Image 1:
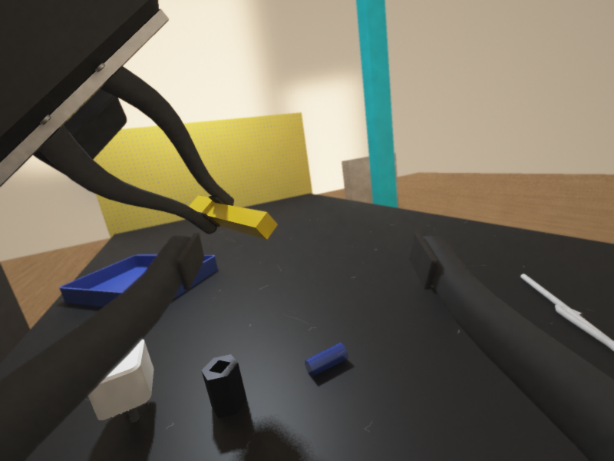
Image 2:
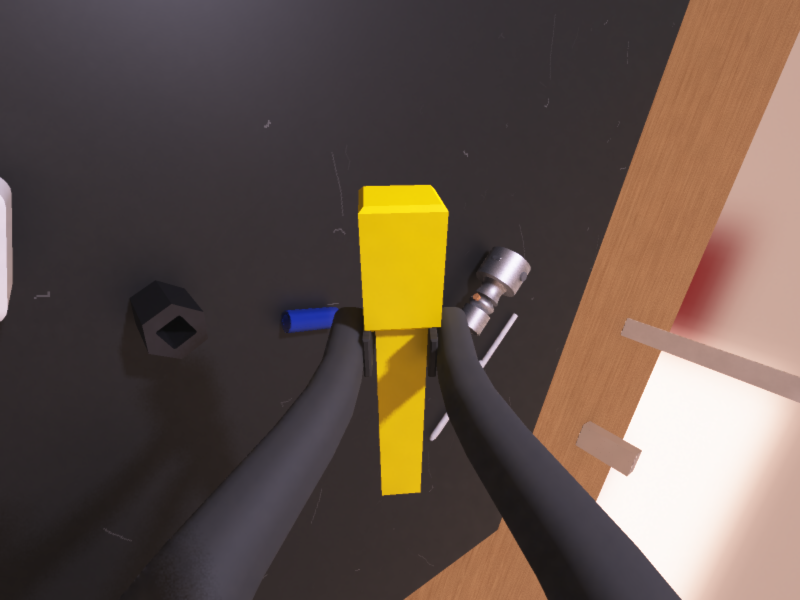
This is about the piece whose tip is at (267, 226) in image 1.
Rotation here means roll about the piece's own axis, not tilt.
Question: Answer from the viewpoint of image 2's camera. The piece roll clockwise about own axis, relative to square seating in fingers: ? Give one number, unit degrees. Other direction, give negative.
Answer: -5
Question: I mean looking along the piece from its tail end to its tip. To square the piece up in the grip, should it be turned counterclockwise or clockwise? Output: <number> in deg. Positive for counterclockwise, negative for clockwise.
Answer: -5
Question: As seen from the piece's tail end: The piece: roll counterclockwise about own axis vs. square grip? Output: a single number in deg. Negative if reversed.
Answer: 5
